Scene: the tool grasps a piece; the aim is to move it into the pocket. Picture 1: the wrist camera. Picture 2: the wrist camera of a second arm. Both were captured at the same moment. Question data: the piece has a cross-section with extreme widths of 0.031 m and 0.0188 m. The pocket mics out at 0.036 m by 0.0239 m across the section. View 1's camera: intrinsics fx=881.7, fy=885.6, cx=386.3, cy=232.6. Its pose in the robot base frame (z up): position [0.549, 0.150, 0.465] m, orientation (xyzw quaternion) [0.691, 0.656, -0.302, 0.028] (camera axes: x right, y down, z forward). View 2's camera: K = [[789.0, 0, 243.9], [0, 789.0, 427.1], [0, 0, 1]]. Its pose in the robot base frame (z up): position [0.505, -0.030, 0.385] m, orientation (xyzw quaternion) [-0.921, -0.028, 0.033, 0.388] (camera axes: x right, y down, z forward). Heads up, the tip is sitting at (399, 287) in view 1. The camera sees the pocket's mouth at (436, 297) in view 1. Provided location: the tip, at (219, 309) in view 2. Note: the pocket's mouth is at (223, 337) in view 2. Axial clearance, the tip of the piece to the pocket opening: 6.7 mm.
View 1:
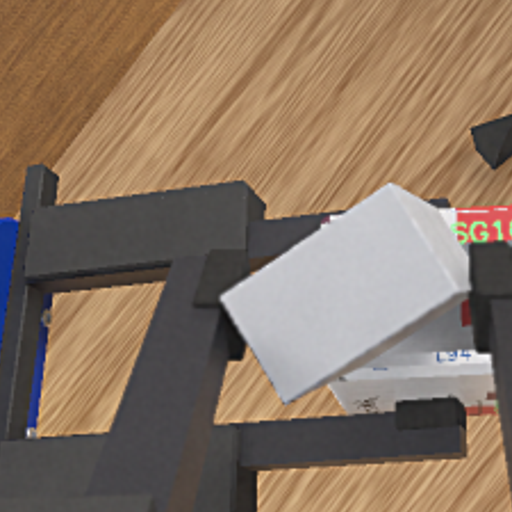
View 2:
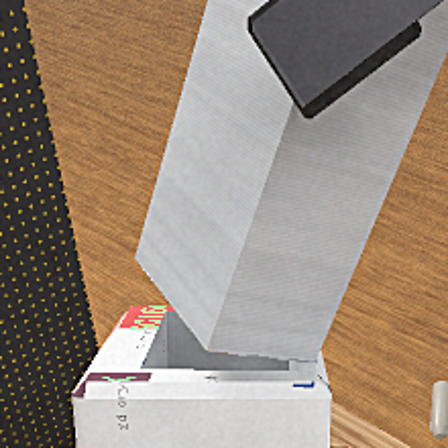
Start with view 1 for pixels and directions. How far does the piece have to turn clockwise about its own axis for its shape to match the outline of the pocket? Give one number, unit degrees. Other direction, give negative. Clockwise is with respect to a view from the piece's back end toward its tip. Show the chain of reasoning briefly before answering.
Across its tip, its midline runs from (374, 249) to (423, 326)
Matched to the pocket, that would run from (395, 242) to (402, 333)
So it's rolled about 29° counterclockwise
Answer: +29
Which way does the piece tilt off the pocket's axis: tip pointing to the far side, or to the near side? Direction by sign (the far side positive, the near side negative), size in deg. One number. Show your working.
Tip at (399, 287)
50 mm back along its center line: (343, 294)
If it were straight, that would be at (374, 183)
The difference has a component of 95.8 px to the near side
At about 6.08 px/mm, that's 95.8 / 6.08 = 15.8 mm
Its back end leans asin(15.8 / 50) = 18° that way, so its tip points to the far side
Answer: +18
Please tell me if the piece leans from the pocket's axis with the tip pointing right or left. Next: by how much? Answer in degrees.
right, 9°
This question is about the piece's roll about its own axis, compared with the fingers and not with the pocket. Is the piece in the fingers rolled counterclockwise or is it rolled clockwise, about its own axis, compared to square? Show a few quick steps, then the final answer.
Across its tip, its midline runs from (374, 249) to (423, 326)
Square in the fingers, that would run from (397, 242) to (400, 333)
So it's rolled about 31° counterclockwise
Answer: counterclockwise
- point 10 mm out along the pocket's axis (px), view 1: (435, 281)
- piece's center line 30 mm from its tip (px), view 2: (286, 119)
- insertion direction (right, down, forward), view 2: [0.00, 0.92, 0.38]
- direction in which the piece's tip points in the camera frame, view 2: [-0.33, 0.82, 0.46]
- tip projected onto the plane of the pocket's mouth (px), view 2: (220, 349)
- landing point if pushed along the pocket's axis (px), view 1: (401, 298)
